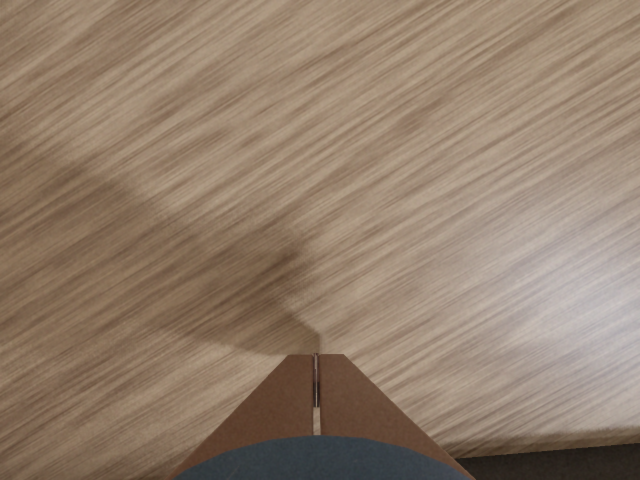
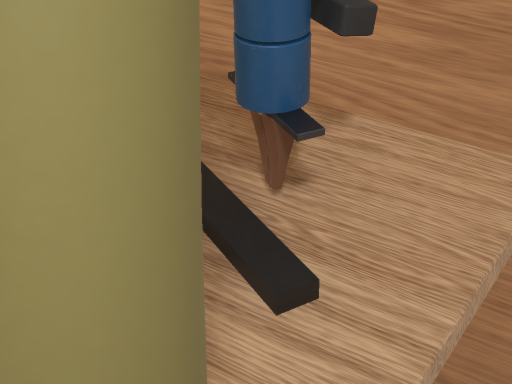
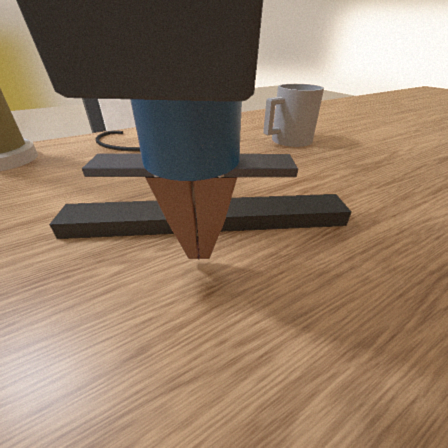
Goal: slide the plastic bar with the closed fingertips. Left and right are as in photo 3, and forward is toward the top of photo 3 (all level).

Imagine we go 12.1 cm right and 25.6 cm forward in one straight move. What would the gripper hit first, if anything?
The plastic bar
